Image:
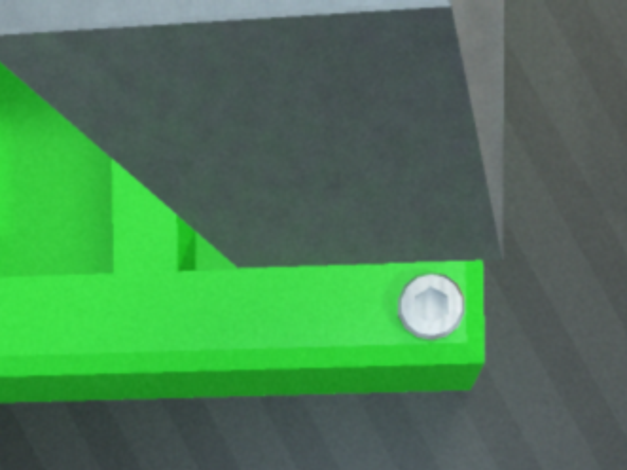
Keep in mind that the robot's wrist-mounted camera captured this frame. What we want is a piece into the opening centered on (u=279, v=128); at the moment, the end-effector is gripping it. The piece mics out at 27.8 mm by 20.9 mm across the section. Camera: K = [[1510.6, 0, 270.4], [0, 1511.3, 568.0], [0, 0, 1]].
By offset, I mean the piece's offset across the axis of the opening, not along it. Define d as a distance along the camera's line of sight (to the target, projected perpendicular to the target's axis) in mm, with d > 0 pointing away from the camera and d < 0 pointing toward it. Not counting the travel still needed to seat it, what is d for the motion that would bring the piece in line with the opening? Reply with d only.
8.9
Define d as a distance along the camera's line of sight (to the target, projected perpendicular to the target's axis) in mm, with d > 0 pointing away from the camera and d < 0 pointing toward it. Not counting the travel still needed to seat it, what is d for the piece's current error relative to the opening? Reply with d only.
-8.9
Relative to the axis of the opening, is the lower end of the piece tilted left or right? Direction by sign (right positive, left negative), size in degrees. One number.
6.7
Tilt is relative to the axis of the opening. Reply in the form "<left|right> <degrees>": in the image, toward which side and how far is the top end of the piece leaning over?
left 6.7
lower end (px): (369, 86)
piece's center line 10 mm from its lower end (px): (351, 45)
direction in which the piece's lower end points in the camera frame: [0.19, -0.01, 0.98]
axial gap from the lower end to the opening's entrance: 37.4 mm
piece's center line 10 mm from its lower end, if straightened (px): (368, 42)
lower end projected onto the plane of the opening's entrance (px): (371, 201)
